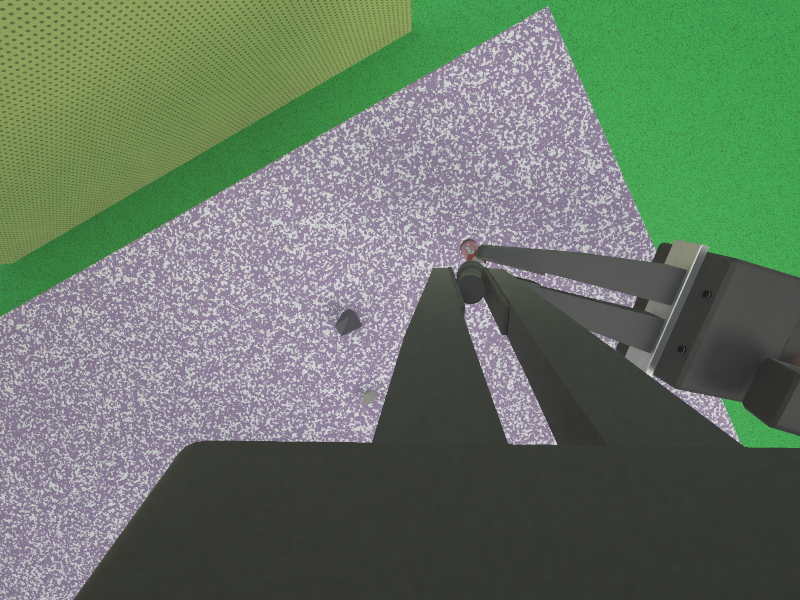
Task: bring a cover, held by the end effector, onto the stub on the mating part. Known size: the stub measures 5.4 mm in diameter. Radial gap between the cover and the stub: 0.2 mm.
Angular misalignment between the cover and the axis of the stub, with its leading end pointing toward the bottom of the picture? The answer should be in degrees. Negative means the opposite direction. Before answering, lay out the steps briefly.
Leading end at [471, 273]
50 mm back along its center line: [470, 282]
If it were straight, that would be at [484, 299]
The difference has a component of 16.2 px toward the top of the picture
At about 2.54 px/mm, that's 16.2 / 2.54 = 6.4 mm
Its tail end leans asin(6.4 / 50) = 7° that way, so its leading end points toward the bottom of the picture
Final answer: 7

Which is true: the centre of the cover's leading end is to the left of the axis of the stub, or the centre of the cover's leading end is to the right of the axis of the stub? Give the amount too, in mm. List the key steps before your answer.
Leading end at [471, 273], stub at [481, 268]
Gap along the axis ≈ 11.9 mm
Pushed straight on, it lands at [469, 269]
Its miss has a component of 12.1 px to the left
Scale that way ≈ 1.95 px/mm
Offset = 12.1 / 1.95 = 6.2 mm
Final answer: left, 6.2 mm

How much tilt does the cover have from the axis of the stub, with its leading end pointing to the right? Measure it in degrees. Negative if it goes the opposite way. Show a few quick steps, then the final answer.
Leading end at [471, 273]
50 mm back along its center line: [470, 282]
If it were straight, that would be at [484, 299]
The difference has a component of 13.6 px to the left
At about 2.64 px/mm, that's 13.6 / 2.64 = 5.2 mm
Its tail end leans asin(5.2 / 50) = 6° that way, so its leading end points to the right
Final answer: 6
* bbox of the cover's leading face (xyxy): [457, 260, 485, 287]
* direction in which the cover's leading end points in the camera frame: [0.16, -0.13, 0.98]
